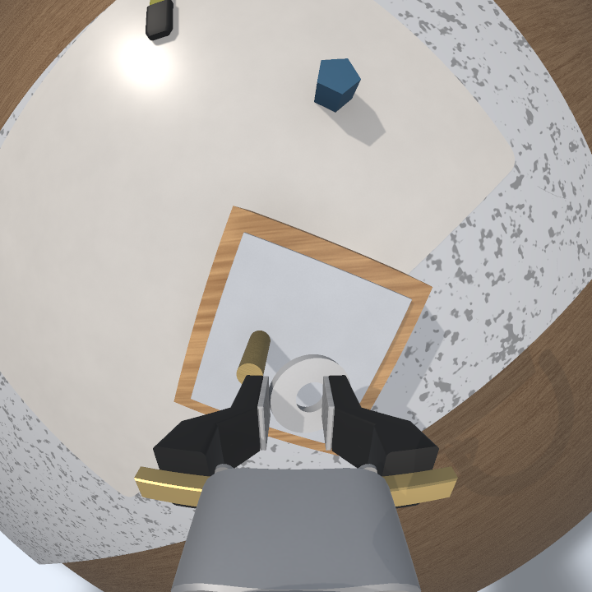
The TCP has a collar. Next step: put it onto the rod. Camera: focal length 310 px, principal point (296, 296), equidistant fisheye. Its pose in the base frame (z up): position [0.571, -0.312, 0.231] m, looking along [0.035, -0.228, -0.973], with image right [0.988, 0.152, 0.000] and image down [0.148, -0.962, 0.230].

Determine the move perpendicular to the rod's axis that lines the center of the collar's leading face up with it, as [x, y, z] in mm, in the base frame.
[-25.7, -0.3, 0.0]
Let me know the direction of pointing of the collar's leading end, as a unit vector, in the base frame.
[-0.27, -0.11, -0.96]
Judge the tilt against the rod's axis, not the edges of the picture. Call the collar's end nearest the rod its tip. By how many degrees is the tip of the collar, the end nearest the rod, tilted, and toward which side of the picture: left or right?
16° to the left
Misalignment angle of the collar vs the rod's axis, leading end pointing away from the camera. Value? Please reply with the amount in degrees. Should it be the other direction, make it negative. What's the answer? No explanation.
6
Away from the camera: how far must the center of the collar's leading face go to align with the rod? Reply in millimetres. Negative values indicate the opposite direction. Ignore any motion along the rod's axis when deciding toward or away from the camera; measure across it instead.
-0.7
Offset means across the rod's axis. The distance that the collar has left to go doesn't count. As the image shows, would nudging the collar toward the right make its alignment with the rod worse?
Yes
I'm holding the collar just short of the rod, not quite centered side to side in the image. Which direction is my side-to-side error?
Rightward.
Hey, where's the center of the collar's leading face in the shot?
(308, 392)
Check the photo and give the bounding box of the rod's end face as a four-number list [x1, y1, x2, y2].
[236, 363, 262, 386]
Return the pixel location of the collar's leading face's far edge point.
(304, 426)
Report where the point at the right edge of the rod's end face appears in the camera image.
(262, 377)
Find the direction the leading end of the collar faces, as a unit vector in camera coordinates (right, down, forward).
[-0.28, -0.15, 0.95]
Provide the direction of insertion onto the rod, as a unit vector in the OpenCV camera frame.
[0.00, -0.23, 0.97]
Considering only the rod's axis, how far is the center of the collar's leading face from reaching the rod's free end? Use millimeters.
8.0 mm
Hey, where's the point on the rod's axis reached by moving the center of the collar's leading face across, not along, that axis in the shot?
(247, 384)
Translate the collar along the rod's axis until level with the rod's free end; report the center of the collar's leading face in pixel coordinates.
(307, 383)
